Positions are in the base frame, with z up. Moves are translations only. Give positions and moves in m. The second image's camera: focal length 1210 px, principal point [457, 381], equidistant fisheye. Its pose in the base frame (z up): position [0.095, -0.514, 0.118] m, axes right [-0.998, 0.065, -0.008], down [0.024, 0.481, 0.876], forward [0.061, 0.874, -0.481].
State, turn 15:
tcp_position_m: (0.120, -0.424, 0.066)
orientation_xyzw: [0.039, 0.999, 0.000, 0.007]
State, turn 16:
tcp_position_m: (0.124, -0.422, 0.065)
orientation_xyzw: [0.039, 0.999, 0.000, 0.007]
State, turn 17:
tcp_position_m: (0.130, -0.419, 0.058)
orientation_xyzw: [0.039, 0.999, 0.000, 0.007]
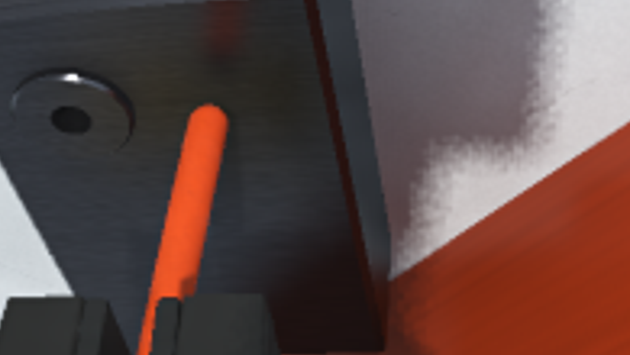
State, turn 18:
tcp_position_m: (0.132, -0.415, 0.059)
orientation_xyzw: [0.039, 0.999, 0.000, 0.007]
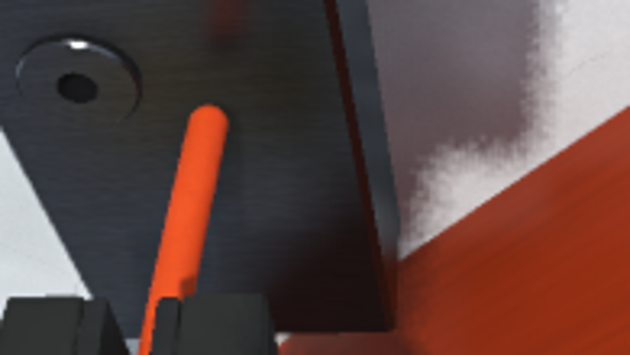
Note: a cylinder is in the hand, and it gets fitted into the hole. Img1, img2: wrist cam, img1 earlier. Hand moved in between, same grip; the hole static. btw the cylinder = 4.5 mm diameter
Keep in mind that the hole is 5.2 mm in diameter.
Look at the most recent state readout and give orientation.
[0.039, 0.999, 0.000, 0.007]

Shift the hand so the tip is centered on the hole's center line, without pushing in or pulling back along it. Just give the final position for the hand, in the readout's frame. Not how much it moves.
(0.148, -0.417, 0.059)

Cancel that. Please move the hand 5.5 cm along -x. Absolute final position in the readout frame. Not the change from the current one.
(0.077, -0.415, 0.059)
